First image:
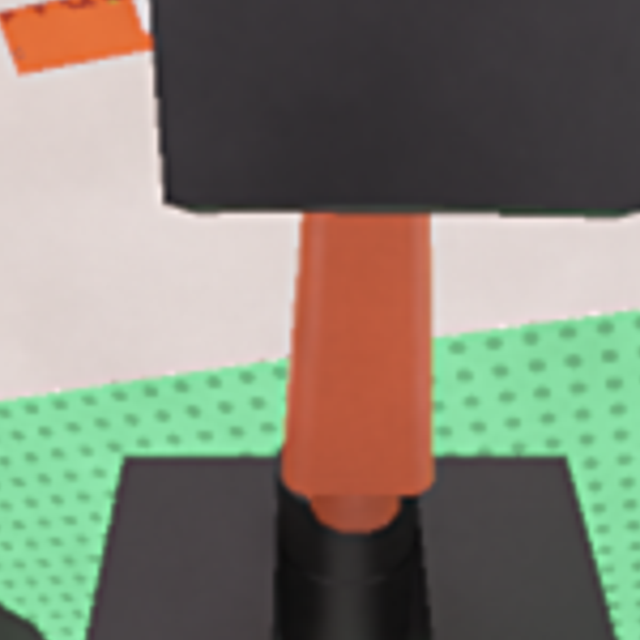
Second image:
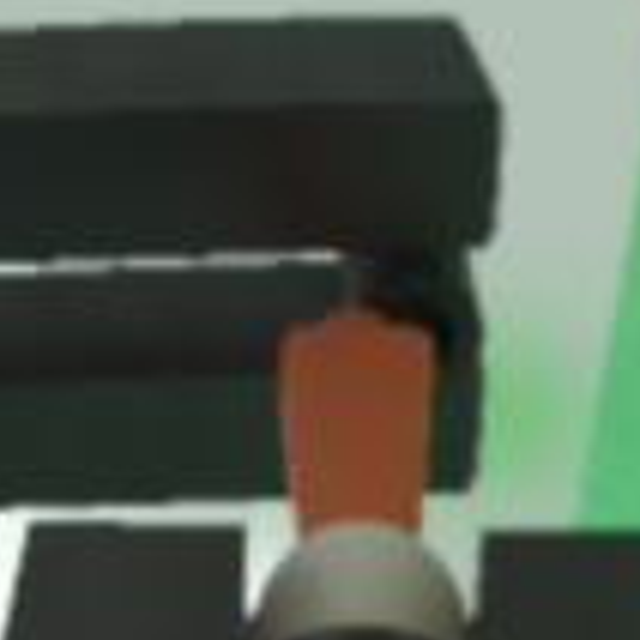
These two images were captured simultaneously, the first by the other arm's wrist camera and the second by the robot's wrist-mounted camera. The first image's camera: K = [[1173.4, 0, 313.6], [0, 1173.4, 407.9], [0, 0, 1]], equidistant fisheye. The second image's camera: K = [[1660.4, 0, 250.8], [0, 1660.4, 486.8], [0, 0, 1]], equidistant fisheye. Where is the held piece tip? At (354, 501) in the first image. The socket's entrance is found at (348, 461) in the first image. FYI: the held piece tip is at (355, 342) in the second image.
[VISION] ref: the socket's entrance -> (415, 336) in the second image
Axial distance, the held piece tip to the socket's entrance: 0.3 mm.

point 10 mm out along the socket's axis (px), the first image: (351, 352)
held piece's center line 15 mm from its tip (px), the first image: (361, 332)
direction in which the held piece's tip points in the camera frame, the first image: [0.00, 0.76, 0.64]
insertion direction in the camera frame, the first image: [0.00, 0.79, 0.62]
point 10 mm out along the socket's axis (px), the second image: (426, 406)
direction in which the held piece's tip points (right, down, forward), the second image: [0.04, -0.58, 0.81]
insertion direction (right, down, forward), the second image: [0.01, -0.58, 0.81]
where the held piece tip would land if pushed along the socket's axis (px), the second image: (355, 340)
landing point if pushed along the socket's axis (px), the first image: (354, 504)
